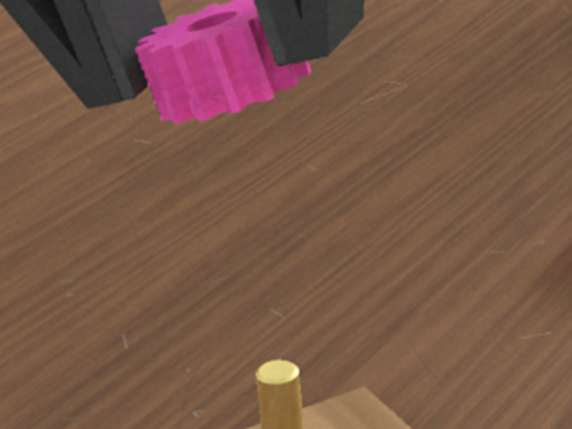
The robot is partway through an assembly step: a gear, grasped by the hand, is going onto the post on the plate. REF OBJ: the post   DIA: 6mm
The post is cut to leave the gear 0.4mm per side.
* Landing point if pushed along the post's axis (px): [266, 383]
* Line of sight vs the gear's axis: 77 degrees
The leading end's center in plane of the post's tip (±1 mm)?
No
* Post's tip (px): [277, 369]
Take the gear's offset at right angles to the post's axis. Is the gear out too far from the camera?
No
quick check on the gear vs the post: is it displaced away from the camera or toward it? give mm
toward the camera, 3.4 mm
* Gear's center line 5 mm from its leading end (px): [223, 55]
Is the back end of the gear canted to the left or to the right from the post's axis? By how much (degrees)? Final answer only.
Left, 13 degrees
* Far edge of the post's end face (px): [276, 360]
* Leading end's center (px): [236, 92]
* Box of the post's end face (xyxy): [259, 360, 294, 379]
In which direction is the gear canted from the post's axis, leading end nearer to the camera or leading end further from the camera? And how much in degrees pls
Nearer, 9 degrees
